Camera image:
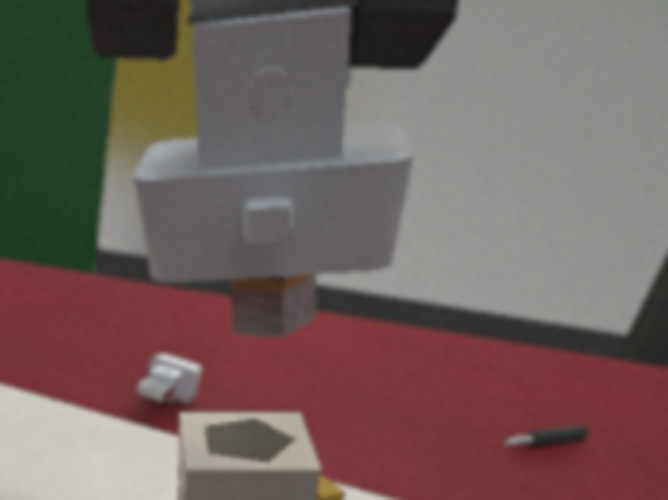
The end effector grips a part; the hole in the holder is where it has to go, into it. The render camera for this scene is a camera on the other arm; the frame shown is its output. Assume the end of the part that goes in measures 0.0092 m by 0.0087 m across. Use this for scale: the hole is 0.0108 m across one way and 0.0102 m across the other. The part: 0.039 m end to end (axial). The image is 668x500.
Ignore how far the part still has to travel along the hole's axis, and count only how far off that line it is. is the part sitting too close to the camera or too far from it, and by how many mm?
too far from the camera, 6.0 mm

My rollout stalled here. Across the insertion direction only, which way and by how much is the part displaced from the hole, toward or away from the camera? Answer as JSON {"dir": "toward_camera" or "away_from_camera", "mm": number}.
{"dir": "away_from_camera", "mm": 6.0}

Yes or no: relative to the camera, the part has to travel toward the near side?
Yes

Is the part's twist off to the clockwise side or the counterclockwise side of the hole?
clockwise

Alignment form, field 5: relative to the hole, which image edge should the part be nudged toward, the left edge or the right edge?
Left edge

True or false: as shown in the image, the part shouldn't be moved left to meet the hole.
False

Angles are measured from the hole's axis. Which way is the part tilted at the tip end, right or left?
Right

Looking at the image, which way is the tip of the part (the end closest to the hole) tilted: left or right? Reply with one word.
right

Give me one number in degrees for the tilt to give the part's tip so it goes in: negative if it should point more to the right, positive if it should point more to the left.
+6°
